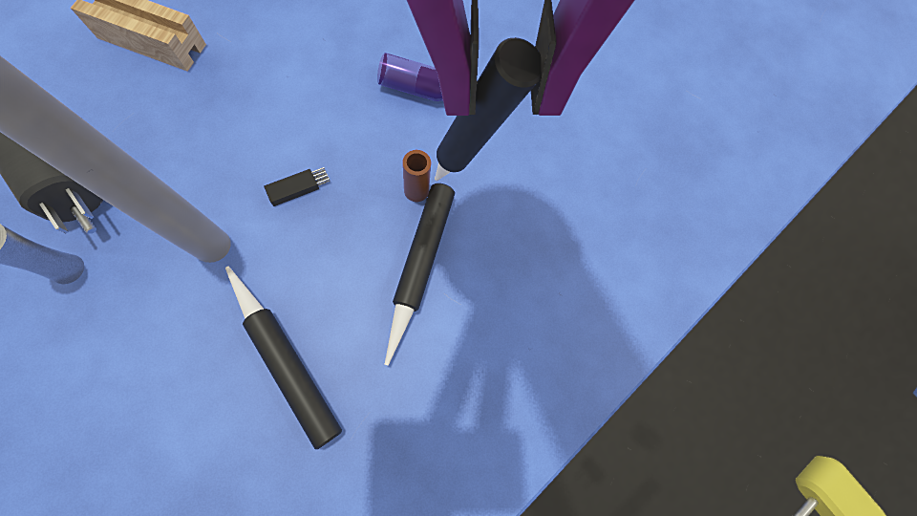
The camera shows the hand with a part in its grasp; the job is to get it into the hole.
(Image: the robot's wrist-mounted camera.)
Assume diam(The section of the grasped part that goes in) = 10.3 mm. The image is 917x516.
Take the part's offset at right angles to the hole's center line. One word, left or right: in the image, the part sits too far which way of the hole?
right

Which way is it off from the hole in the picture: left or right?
Right

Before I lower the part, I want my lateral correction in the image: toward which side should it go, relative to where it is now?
The left.

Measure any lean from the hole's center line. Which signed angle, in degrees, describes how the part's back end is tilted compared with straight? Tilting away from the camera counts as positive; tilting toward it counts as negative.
-8.1°

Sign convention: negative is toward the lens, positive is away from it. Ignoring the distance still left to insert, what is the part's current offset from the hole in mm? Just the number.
-12.5

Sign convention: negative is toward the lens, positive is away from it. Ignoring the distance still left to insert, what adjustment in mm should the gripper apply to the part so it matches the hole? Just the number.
12.5

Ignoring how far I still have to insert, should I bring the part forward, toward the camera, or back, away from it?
I should bring it back.

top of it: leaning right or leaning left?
right
